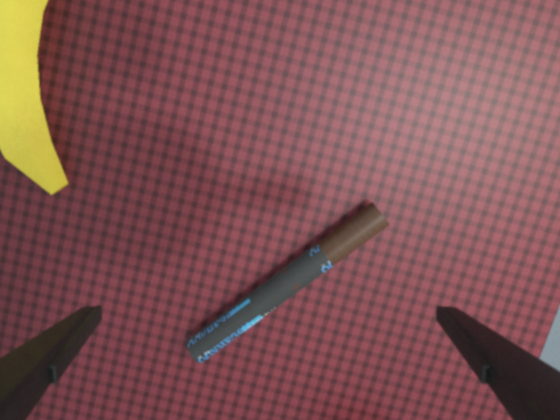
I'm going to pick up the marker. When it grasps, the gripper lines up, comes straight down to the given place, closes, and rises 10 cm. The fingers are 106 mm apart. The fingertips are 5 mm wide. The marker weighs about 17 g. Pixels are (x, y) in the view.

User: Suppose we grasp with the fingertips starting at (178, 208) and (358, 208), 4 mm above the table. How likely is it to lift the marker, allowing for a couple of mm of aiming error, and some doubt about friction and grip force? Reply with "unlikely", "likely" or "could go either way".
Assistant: unlikely
